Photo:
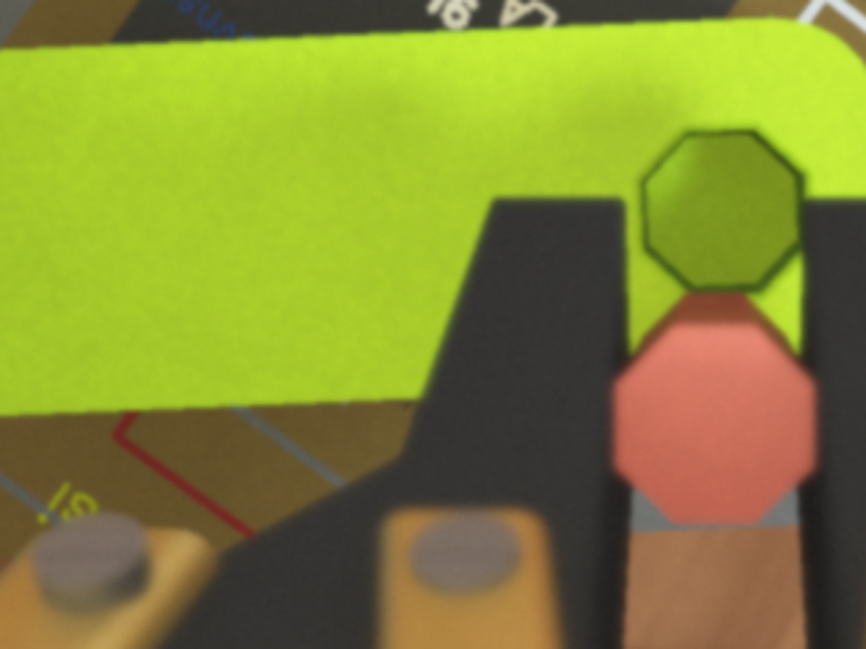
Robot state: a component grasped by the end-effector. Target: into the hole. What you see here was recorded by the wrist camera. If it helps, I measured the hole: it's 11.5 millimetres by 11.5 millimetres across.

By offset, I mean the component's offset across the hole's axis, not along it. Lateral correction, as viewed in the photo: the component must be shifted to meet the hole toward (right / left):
Right

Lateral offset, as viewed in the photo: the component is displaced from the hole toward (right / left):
Left

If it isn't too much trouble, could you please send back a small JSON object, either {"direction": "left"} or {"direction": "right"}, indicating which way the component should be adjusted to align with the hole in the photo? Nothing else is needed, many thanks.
{"direction": "right"}

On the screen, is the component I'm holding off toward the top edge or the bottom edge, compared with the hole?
bottom

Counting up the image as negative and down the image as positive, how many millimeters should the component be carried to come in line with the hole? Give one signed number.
-10.5 mm

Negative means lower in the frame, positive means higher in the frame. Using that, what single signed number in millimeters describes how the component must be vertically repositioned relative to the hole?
+10.5 mm
